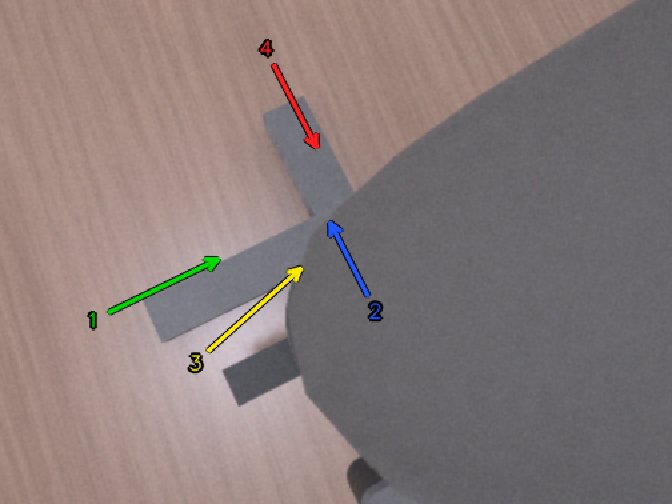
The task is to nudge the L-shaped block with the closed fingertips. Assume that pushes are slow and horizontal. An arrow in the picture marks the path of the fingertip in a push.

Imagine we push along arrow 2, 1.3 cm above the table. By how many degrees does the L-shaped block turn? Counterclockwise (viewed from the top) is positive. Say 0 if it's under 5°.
18
